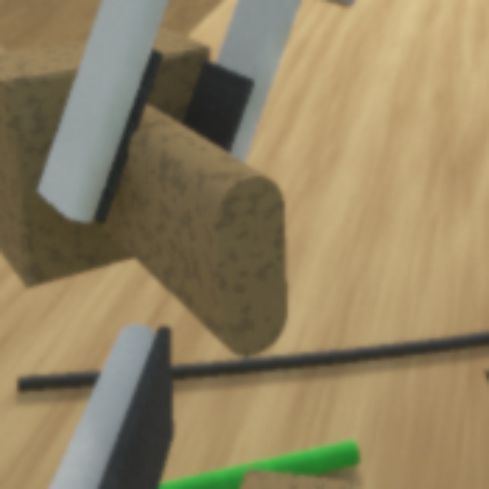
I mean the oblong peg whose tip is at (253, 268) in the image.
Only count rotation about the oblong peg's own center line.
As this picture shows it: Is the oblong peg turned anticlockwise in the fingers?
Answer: Yes
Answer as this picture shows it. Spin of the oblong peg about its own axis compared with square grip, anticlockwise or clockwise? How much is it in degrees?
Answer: Anticlockwise, 25 degrees
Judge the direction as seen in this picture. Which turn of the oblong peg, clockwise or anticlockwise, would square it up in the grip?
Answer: Clockwise
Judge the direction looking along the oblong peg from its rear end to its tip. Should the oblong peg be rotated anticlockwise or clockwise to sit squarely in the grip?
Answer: Anticlockwise
